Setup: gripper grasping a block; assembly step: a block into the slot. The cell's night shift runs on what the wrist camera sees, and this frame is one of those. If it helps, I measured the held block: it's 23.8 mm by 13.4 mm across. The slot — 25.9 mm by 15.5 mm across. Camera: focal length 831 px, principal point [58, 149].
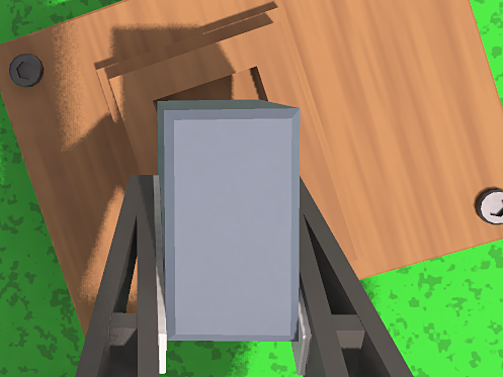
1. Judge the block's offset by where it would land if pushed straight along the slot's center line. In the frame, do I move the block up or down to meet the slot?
up

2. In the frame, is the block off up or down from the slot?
down

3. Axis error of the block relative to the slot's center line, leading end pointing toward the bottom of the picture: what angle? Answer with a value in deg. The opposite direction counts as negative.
1

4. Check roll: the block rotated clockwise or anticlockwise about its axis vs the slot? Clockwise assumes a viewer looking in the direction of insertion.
clockwise

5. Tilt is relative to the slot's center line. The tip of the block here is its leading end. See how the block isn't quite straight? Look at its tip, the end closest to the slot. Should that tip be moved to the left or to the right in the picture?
Right

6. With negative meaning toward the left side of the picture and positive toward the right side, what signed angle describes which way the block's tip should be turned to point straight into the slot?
+2°

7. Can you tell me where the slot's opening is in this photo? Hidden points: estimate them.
[232, 168]

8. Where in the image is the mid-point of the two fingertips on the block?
[212, 192]

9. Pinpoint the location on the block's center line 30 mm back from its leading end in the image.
[231, 227]

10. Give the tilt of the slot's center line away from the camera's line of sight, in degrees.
8°

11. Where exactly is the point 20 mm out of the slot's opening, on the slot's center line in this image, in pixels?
[243, 189]

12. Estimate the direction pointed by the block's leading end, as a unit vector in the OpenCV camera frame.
[0.10, -0.09, 0.99]

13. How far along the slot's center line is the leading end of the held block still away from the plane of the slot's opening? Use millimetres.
Hard to tell when looking along the axis: roughly 0 to 12 mm. A look from the side would help.

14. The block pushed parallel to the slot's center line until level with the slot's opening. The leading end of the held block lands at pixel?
[205, 179]
